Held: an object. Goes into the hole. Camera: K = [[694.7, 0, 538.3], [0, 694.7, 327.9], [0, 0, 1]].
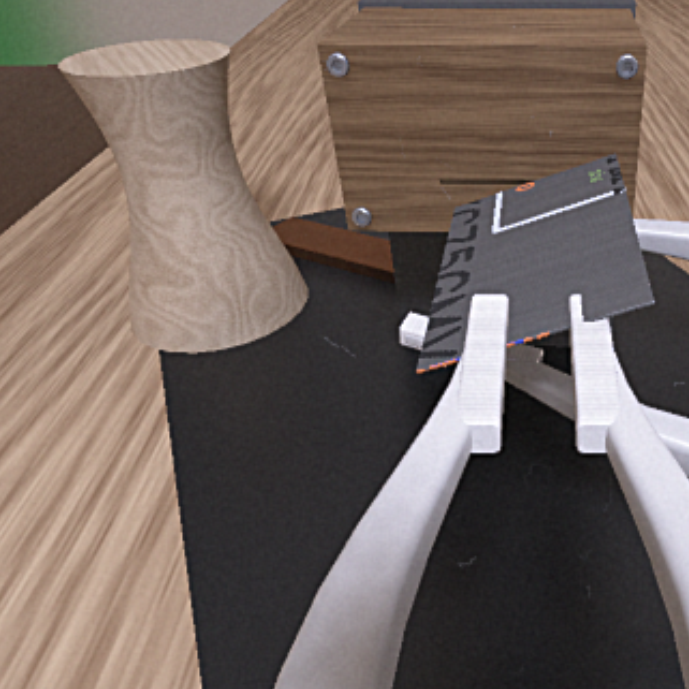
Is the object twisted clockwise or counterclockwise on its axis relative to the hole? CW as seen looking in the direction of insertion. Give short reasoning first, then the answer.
Across its tip, its midline runs from (459, 207) to (612, 155)
Matched to the hole, that would run from (453, 182) to (615, 182)
So it's rolled about 20° counterclockwise
So: Counterclockwise

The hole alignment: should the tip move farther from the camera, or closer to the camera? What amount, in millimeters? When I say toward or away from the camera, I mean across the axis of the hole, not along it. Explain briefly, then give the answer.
Tip at (534, 182), hole at (525, 182)
Gap along the axis ≈ 1.2 mm
Pushed straight in, it lands at (534, 180)
Its miss has a component of 2.4 px closer to the camera
Scale that way ≈ 2.97 px/mm
Offset = 2.4 / 2.97 = 0.8 mm
So: 0.8 mm farther

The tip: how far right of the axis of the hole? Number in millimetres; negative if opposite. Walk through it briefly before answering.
Tip at (534, 182), hole at (525, 182)
Gap along the axis ≈ 1.2 mm
Pushed straight in, it lands at (534, 180)
Its miss has a component of 8.4 px right
Scale that way ≈ 3.15 px/mm
Offset = 8.4 / 3.15 = 2.7 mm
So: 2.7

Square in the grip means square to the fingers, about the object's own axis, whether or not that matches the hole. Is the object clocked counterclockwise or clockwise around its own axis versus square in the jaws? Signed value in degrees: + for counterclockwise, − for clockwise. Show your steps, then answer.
Across its tip, its midline runs from (459, 207) to (612, 155)
Square in the fingers, that would run from (453, 182) to (615, 182)
So it's rolled about 20° counterclockwise
So: 20

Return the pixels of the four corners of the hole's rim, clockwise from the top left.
(441, 178), (610, 180), (609, 185), (441, 184)

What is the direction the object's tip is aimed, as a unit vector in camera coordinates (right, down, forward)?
[0.00, -0.56, 0.83]

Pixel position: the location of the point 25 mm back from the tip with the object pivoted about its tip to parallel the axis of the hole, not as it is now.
(531, 216)
